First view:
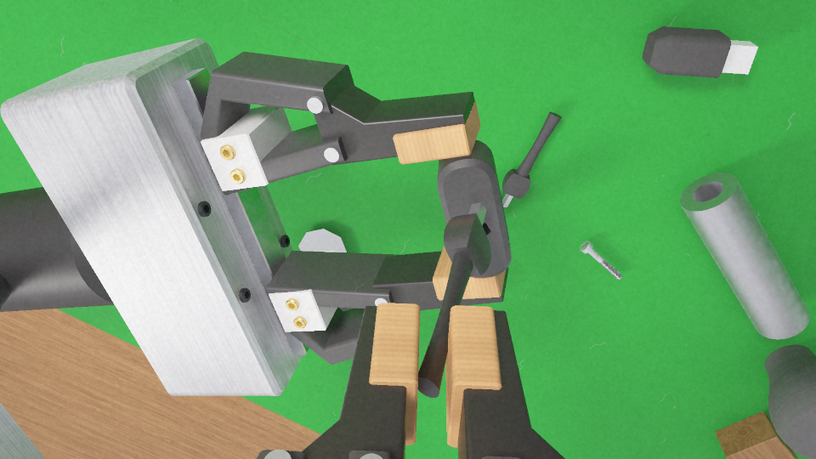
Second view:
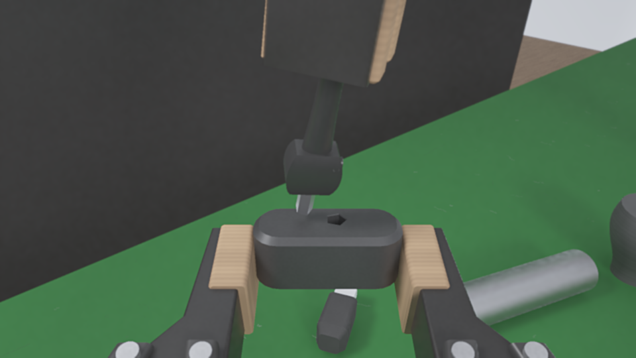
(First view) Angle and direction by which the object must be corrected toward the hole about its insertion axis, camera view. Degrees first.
8° clockwise
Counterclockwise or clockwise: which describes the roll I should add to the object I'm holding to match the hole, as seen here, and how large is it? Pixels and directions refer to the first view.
Clockwise, 8°.
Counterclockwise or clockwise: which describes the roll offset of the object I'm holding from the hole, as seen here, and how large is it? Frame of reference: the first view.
Counterclockwise, 8°.
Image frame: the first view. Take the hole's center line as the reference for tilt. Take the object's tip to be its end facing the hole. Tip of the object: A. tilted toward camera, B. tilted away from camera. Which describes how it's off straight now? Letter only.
A
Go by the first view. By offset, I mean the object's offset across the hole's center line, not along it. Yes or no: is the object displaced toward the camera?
Yes
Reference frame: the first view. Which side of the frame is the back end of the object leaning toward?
Left
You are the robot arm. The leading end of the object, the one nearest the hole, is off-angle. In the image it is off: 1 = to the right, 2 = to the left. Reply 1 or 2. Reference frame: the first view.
1
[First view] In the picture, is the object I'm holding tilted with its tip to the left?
No
